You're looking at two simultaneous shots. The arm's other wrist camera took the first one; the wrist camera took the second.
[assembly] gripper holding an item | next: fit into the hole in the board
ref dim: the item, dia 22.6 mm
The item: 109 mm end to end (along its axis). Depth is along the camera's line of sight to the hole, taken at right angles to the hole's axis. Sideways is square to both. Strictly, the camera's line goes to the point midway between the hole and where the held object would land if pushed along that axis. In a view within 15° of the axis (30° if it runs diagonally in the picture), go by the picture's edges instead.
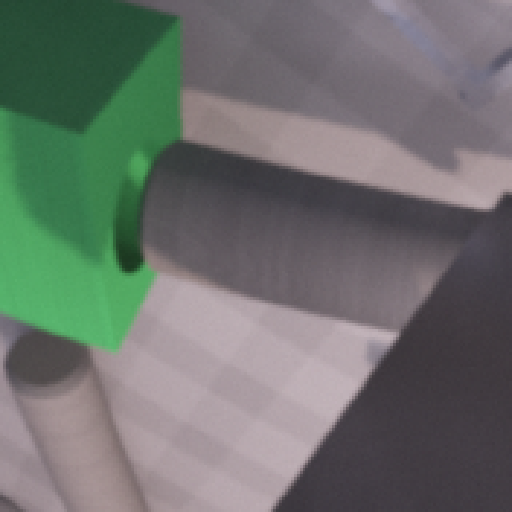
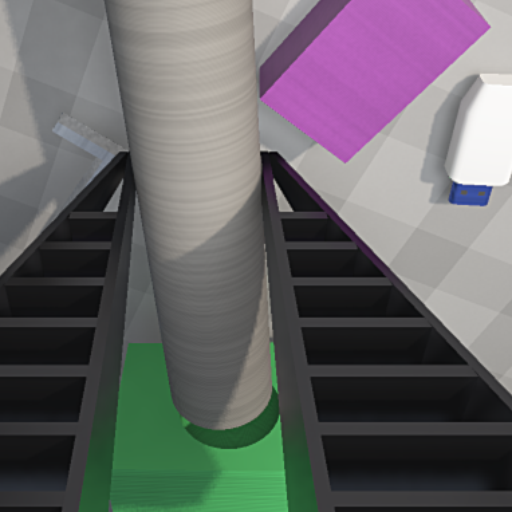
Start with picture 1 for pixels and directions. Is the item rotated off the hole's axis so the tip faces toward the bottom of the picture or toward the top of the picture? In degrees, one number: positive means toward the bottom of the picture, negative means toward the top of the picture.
0
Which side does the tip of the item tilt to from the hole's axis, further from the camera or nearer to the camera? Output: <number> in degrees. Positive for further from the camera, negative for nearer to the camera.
+1
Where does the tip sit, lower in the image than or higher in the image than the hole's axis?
higher
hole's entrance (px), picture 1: (141,207)
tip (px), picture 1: (159,202)
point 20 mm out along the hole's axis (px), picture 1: (249,239)
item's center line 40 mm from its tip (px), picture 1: (385,259)
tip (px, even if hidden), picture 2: (221,393)
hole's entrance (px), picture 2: (229,405)
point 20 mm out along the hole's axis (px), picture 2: (224,342)
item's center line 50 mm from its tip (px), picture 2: (202,212)
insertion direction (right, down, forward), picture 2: [0.07, 0.84, 0.55]
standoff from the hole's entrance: 3 mm
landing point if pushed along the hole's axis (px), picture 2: (222,402)
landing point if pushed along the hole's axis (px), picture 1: (142,197)
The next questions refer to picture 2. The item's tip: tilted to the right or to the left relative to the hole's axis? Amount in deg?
right, 1 degree
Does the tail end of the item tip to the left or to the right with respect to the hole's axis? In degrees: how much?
left, 1 degree
